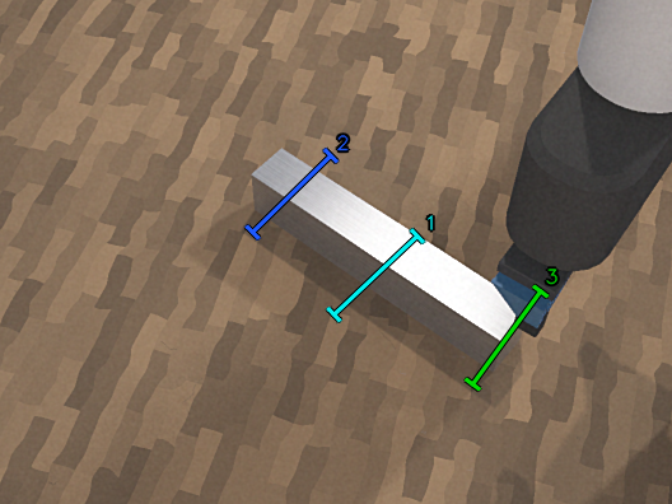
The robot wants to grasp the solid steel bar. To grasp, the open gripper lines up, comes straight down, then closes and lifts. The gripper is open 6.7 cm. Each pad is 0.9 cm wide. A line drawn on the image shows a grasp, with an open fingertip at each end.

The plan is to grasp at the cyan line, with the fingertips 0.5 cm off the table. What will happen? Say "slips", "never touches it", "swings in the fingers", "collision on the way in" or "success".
success
